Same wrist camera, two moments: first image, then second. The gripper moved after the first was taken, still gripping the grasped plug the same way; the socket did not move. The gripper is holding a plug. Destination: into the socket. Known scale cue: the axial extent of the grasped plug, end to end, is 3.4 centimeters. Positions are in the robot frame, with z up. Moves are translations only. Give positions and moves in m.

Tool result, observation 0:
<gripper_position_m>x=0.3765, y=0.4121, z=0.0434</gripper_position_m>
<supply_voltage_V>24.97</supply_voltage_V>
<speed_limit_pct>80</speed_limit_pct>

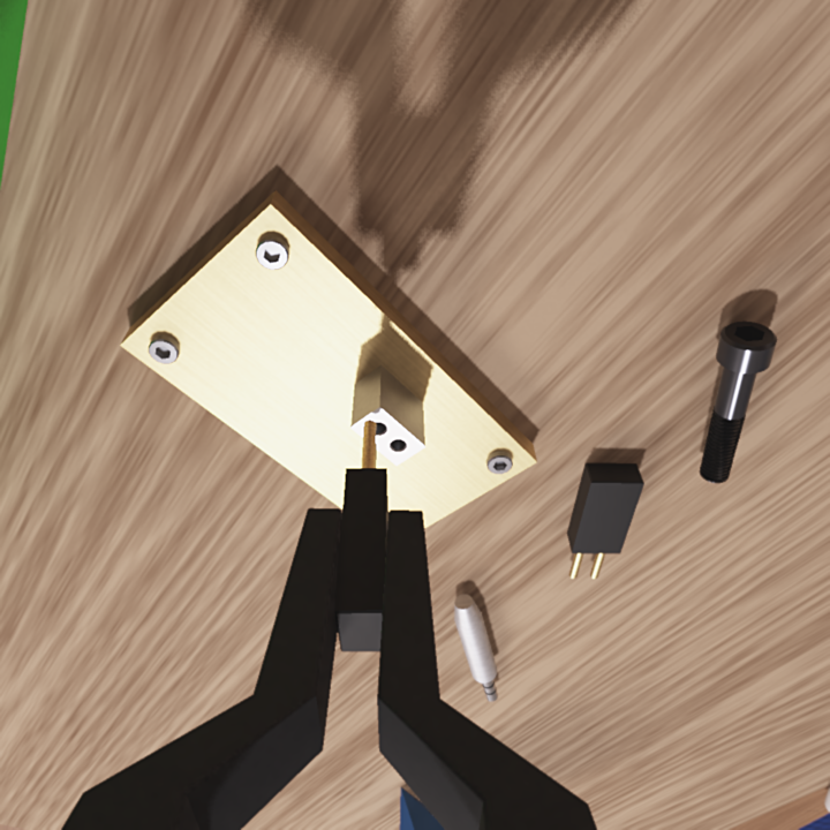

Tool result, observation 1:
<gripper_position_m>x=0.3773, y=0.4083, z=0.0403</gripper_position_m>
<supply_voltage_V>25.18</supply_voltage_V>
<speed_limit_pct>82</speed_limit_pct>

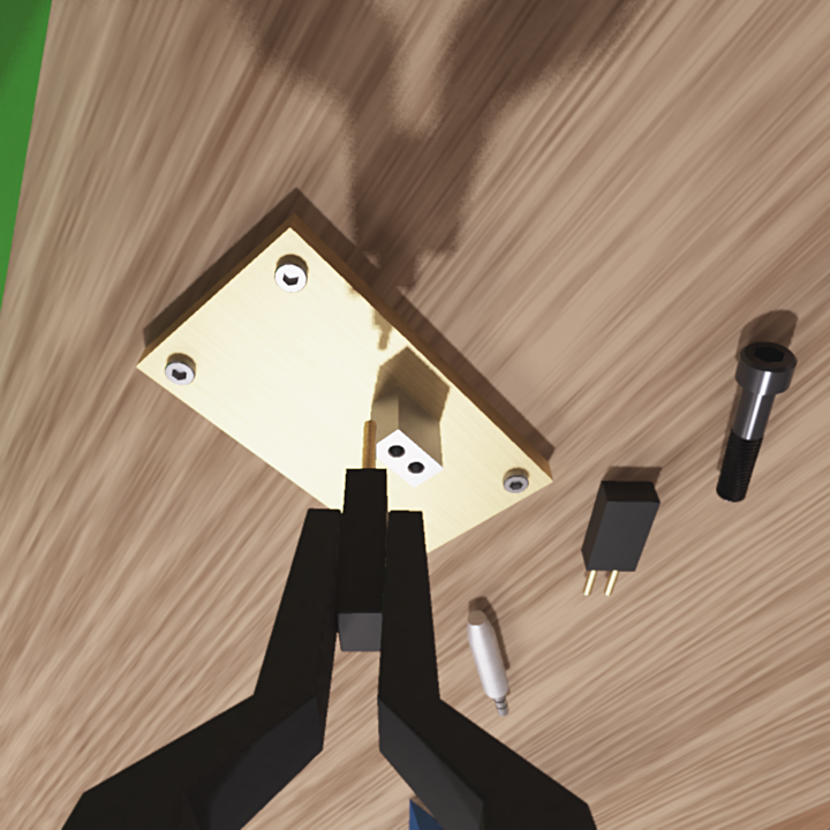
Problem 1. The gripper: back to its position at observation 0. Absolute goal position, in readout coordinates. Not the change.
x=0.3765, y=0.4121, z=0.0434
